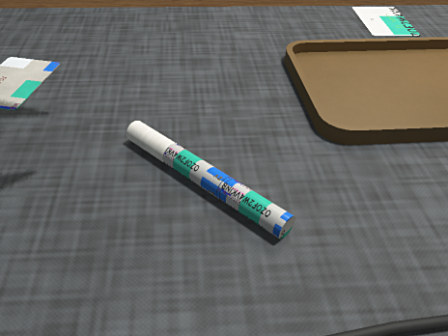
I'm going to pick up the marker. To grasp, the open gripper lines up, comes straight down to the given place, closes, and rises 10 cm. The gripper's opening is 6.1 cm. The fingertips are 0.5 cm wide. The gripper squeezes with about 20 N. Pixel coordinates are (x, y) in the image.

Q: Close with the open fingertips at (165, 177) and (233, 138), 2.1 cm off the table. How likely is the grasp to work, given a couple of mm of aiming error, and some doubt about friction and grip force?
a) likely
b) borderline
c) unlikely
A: c
